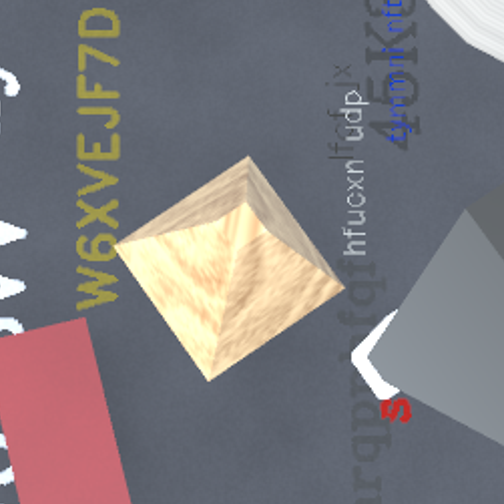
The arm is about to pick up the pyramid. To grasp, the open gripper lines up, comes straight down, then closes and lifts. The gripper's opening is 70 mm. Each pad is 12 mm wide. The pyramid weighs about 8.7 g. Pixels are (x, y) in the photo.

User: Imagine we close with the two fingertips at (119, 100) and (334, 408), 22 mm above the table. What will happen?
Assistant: It's held firmly, and lifts cleanly.
